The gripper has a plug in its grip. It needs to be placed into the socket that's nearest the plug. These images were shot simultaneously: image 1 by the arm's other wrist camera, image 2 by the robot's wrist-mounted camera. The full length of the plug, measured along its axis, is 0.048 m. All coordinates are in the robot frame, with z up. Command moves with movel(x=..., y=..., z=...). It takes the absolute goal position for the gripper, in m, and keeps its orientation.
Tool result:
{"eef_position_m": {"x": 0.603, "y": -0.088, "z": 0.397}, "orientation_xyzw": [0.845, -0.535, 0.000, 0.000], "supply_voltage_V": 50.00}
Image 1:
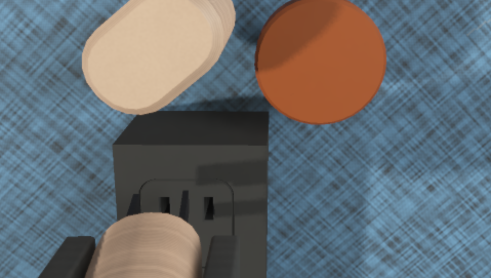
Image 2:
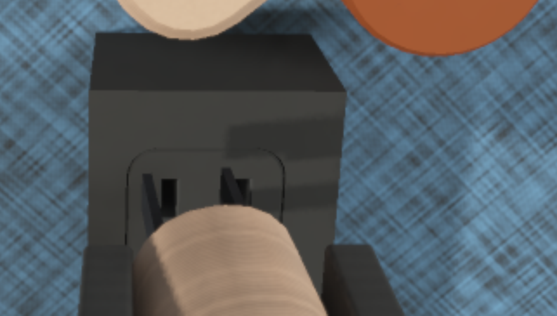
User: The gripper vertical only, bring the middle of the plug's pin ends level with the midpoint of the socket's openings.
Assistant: movel(x=0.603, y=-0.088, z=0.388)

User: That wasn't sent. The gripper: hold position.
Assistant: movel(x=0.603, y=-0.088, z=0.397)
